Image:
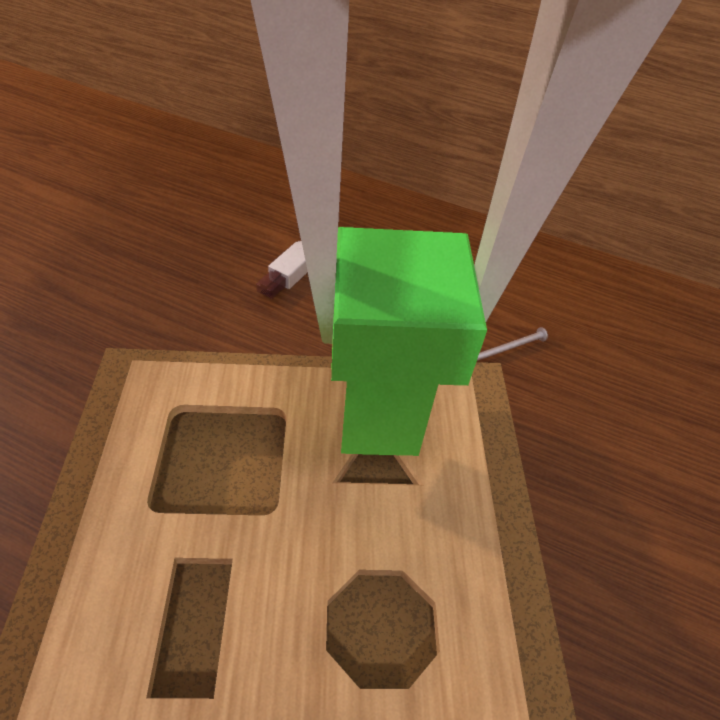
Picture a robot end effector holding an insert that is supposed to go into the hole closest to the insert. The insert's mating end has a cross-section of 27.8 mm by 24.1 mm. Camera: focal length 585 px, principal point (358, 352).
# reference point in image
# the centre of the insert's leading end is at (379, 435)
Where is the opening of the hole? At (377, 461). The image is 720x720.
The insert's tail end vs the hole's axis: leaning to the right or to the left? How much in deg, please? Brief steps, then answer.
Tip at (379, 435)
50 mm back along its center line: (394, 344)
If it were straight, that would be at (394, 344)
The difference has a component of 0.0 px to the left
At about 3.35 px/mm, that's 0.0 / 3.35 = 0.0 mm
Its tail end leans asin(0.0 / 50) = 0° that way
=> 0°
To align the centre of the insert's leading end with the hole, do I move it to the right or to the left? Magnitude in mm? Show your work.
Tip at (379, 435), hole at (377, 461)
Gap along the axis ≈ 18.2 mm
Pushed straight in, it lands at (374, 461)
Its miss has a component of 2.6 px to the left
Scale that way ≈ 2.59 px/mm
Offset = 2.6 / 2.59 = 1.0 mm
=> Right, 1.0 mm
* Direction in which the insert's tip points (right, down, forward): [-0.07, 0.65, 0.76]
